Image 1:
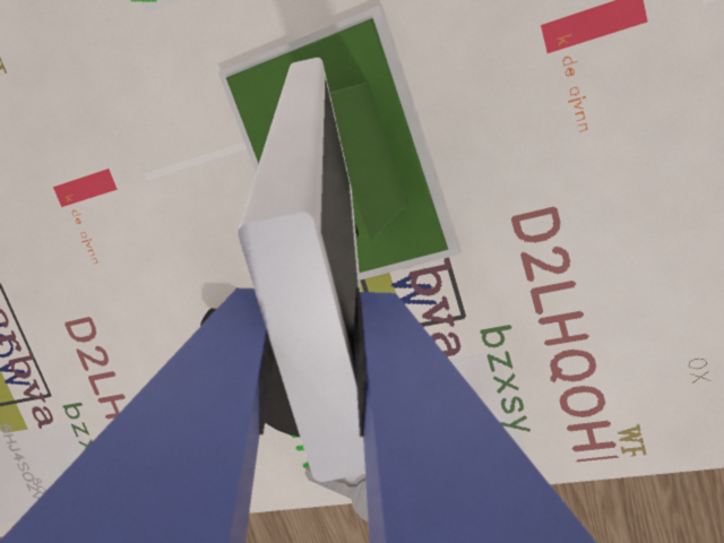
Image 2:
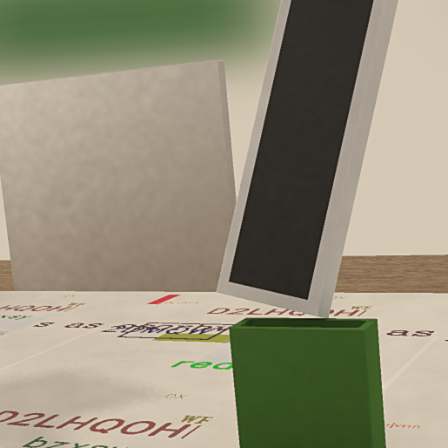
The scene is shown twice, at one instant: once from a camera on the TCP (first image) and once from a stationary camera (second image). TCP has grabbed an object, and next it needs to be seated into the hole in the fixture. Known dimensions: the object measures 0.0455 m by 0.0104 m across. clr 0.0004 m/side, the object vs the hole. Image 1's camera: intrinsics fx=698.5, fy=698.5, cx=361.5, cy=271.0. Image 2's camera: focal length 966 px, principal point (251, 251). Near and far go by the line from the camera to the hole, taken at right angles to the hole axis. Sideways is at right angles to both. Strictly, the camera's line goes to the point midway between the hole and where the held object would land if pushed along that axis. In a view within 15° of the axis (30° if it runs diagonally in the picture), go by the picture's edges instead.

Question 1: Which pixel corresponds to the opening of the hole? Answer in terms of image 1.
(323, 177)
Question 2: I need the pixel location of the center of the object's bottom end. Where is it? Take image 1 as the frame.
(321, 131)
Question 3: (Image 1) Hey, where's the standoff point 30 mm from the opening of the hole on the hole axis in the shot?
(289, 197)
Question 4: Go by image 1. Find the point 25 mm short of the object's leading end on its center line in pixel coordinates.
(321, 151)
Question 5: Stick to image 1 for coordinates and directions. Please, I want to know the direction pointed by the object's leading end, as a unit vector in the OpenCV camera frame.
[-0.04, -0.43, 0.90]
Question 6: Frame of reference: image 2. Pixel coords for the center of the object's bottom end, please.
(271, 305)
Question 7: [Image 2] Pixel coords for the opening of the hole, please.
(302, 323)
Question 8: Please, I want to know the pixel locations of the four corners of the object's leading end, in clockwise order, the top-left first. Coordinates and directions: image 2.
(214, 291), (229, 294), (329, 318), (317, 316)
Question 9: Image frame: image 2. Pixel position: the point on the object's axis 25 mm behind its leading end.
(285, 240)
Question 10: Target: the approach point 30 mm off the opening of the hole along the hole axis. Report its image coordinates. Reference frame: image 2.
(295, 242)
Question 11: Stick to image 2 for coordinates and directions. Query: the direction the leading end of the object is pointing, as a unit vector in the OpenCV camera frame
[-0.22, 0.98, -0.02]
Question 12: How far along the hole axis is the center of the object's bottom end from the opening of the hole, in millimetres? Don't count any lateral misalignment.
5 mm
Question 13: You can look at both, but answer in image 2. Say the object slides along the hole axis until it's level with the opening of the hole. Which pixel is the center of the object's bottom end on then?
(272, 318)
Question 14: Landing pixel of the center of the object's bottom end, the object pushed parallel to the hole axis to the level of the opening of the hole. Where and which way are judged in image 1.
(327, 128)
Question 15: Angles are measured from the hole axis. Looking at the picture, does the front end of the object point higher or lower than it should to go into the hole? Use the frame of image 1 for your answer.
higher
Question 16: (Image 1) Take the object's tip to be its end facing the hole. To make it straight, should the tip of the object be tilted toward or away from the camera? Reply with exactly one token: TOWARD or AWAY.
TOWARD
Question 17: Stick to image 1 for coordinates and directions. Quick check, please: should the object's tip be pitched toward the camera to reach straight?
Yes
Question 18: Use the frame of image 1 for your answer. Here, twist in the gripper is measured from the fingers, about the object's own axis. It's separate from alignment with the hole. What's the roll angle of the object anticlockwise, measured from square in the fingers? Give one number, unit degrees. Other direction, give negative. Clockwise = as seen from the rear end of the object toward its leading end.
15
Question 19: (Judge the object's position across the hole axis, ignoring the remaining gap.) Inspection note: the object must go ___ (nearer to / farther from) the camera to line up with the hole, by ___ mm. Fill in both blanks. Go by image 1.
Farther from, 9 mm
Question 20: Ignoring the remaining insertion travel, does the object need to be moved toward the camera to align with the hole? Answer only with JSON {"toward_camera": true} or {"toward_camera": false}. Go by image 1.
{"toward_camera": false}
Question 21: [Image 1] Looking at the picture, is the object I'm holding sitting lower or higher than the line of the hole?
higher
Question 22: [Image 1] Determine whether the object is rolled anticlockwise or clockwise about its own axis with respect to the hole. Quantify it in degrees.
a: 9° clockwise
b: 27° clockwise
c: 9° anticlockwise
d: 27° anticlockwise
a
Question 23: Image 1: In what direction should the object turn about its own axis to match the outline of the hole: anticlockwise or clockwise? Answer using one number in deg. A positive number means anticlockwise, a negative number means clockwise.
9
